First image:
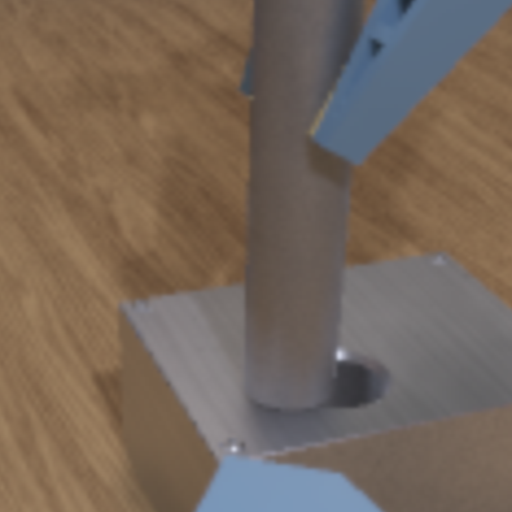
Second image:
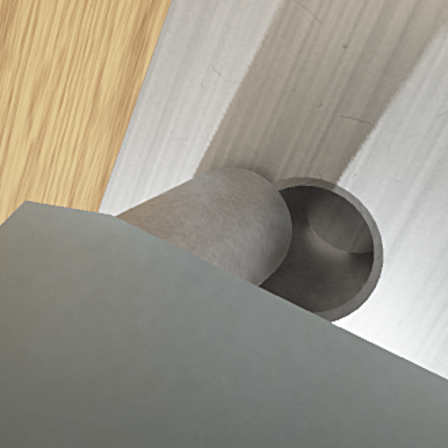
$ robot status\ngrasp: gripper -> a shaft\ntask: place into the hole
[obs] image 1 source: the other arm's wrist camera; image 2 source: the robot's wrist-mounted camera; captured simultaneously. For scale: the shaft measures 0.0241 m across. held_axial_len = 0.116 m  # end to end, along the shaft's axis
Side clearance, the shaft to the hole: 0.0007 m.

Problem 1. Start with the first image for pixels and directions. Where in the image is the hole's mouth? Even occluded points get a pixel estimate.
(336, 377)
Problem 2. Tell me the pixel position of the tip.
(289, 384)
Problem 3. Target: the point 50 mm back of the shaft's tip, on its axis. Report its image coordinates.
(298, 207)
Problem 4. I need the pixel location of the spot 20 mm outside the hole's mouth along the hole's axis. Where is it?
(341, 312)
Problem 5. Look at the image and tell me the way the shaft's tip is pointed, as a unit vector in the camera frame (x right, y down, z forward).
[-0.03, 0.81, 0.59]
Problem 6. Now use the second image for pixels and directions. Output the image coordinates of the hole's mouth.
(302, 252)
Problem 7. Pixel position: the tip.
(230, 227)
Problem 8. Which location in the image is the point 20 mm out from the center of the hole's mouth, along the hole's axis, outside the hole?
(271, 281)
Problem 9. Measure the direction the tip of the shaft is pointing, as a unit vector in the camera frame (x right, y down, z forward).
[0.52, -0.28, 0.81]
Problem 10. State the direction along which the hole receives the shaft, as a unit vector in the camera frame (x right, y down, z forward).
[0.52, -0.28, 0.81]
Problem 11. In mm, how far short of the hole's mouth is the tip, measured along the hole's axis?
1.5 mm
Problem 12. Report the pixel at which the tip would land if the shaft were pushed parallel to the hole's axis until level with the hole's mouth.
(233, 225)
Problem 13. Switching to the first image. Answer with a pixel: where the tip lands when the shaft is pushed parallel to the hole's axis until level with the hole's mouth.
(288, 389)
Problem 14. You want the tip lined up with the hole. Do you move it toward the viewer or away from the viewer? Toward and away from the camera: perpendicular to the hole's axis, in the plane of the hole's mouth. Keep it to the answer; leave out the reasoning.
Away
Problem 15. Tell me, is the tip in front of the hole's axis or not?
Yes
